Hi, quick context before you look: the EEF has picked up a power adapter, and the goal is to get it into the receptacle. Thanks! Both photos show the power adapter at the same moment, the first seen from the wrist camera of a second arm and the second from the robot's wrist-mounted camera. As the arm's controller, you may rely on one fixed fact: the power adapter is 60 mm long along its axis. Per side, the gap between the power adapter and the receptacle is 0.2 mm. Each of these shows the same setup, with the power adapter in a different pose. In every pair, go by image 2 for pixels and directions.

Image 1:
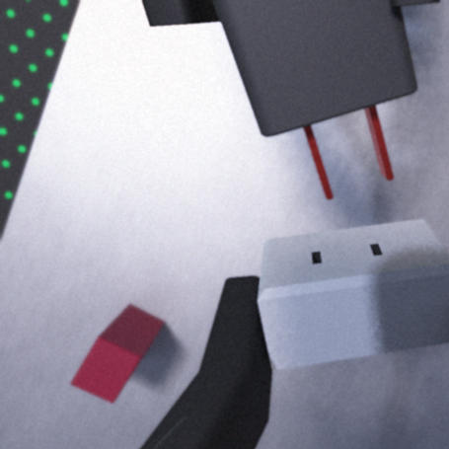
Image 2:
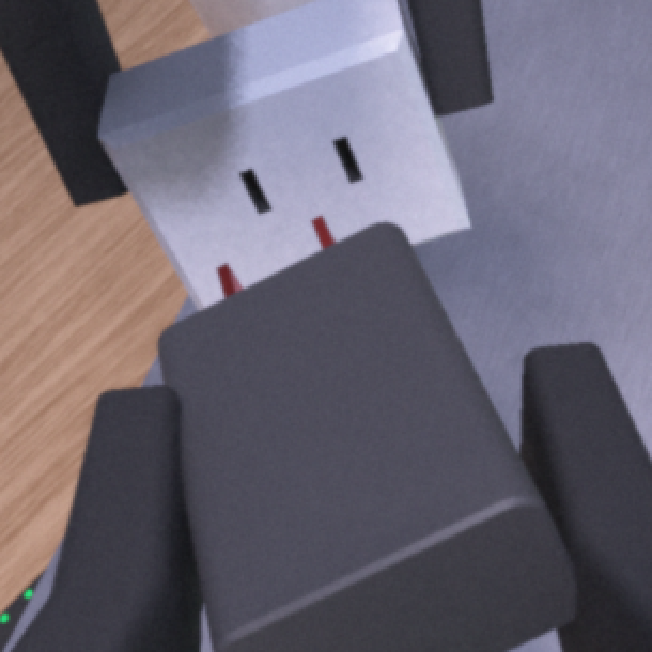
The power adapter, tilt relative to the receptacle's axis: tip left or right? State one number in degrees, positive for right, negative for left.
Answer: -9
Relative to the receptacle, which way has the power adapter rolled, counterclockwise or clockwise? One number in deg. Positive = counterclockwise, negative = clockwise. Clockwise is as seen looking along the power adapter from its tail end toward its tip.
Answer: 3
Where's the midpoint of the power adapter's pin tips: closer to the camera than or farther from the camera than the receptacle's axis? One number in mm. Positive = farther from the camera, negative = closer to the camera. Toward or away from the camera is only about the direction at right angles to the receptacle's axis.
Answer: 3.3
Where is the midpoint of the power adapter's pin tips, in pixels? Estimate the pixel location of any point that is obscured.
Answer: (279,259)
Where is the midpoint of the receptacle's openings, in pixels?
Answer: (301,176)
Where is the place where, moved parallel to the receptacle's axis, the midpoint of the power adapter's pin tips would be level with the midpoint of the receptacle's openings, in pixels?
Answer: (277,199)
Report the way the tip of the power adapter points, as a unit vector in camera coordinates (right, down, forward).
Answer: [-0.26, -0.63, 0.73]
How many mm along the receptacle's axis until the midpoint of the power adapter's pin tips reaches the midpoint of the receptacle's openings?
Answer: 13.4 mm

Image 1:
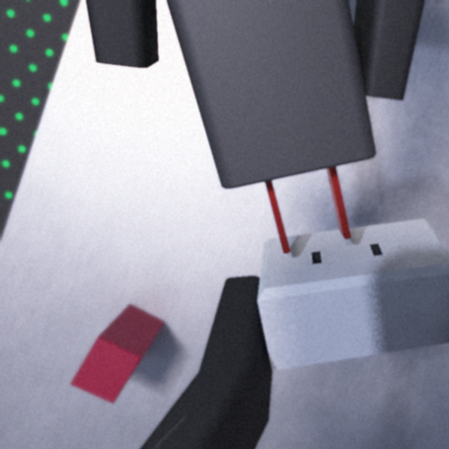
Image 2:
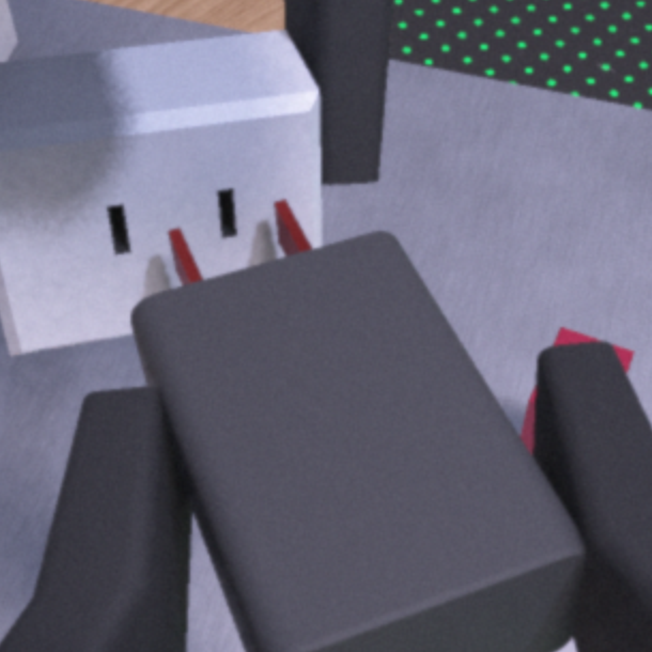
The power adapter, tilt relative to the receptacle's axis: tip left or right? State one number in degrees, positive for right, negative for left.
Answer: -4
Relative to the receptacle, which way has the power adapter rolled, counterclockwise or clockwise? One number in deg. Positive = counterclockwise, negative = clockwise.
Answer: 4
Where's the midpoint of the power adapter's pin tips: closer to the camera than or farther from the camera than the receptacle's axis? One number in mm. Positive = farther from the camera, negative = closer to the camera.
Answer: 1.9
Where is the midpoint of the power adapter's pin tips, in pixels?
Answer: (229,233)
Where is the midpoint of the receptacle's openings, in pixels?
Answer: (173,221)
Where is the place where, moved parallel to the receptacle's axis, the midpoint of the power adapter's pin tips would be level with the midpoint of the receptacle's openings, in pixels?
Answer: (224,219)
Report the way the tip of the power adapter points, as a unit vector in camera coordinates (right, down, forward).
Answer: [-0.39, -0.71, 0.58]
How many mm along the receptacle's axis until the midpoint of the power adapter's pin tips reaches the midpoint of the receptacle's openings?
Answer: 3.0 mm

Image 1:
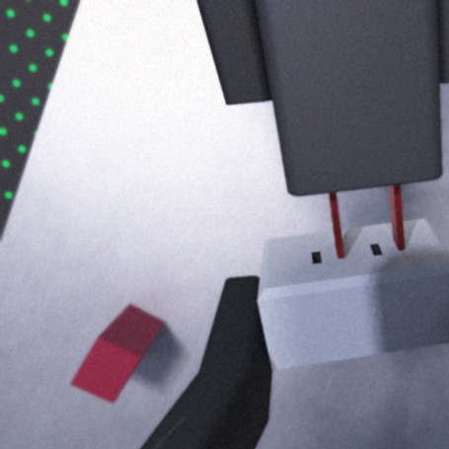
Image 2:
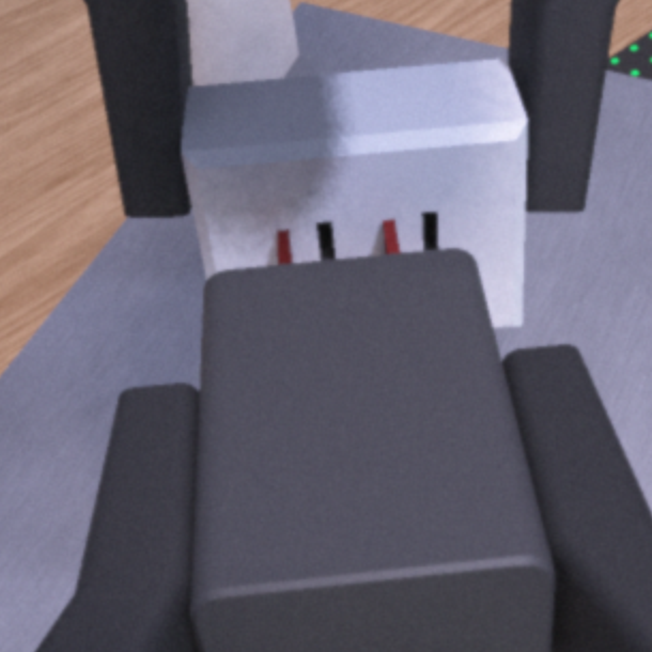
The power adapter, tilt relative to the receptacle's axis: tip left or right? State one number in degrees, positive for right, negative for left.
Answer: 0
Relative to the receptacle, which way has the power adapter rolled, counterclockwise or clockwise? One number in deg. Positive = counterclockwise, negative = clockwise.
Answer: 0
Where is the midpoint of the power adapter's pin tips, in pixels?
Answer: (337,244)
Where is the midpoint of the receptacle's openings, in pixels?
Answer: (378,240)
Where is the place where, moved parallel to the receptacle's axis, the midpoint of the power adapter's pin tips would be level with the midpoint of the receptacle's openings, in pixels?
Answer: (337,244)
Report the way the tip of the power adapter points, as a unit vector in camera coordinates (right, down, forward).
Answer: [-0.10, -0.68, 0.73]
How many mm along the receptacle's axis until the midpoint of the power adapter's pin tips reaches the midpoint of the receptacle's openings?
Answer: 0.2 mm
